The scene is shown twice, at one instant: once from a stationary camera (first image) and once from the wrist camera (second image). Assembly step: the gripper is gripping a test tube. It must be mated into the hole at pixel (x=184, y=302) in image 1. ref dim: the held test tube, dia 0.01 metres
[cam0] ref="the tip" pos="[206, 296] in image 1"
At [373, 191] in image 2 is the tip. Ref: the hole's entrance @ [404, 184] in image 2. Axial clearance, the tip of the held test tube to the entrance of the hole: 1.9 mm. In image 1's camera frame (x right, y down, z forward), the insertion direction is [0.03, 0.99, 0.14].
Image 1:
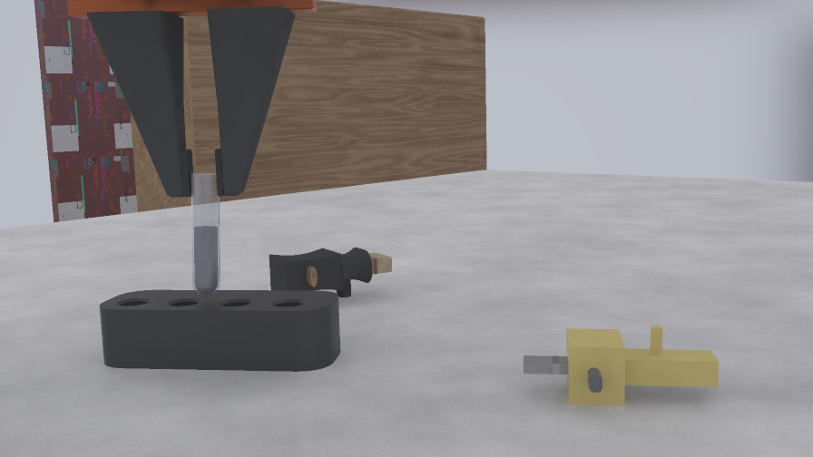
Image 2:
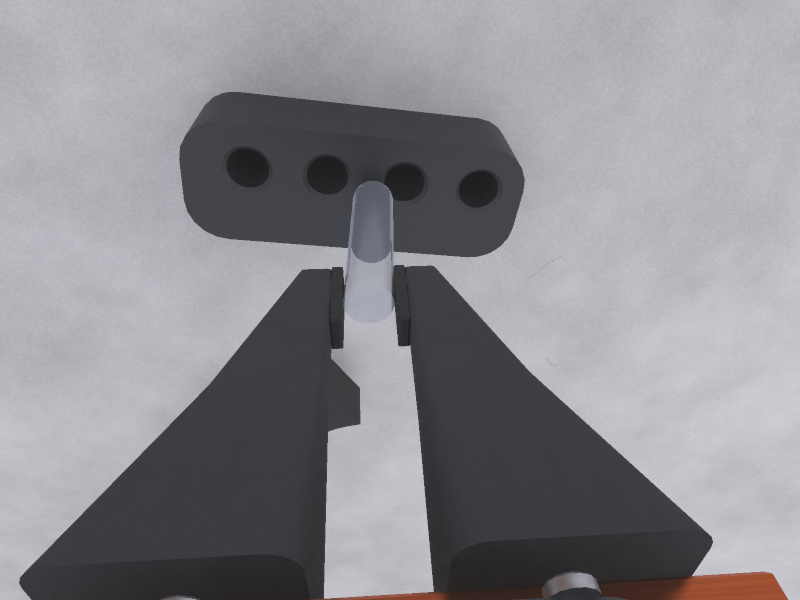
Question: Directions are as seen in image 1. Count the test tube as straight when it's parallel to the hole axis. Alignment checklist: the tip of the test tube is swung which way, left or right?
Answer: left
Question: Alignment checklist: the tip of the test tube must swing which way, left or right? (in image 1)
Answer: right
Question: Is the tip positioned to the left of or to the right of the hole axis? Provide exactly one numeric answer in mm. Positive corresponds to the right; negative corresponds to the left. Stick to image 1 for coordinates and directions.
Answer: 8.1
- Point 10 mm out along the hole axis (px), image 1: [182, 275]
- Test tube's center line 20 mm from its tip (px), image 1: [205, 243]
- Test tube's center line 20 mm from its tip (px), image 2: [371, 233]
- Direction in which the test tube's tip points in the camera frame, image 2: [-0.02, -0.62, 0.78]
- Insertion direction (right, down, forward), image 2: [-0.06, -0.61, 0.79]
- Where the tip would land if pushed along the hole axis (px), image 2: [373, 188]
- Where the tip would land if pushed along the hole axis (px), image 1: [206, 301]
